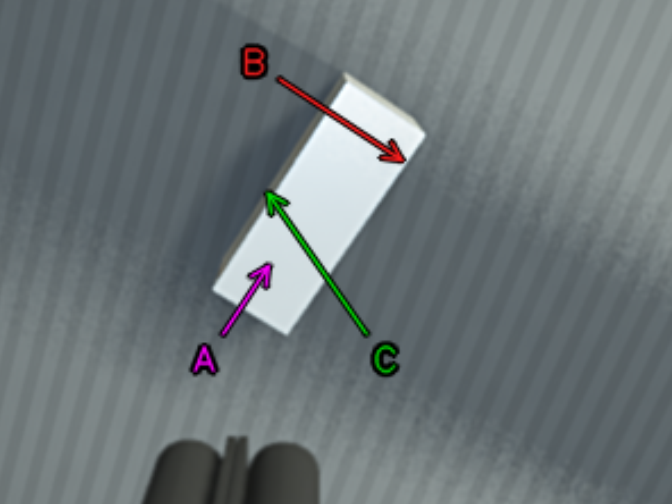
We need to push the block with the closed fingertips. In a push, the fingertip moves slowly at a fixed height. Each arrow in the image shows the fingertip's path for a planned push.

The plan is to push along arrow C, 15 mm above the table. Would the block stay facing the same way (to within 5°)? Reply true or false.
false

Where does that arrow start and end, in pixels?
From [366, 333] to [268, 193]
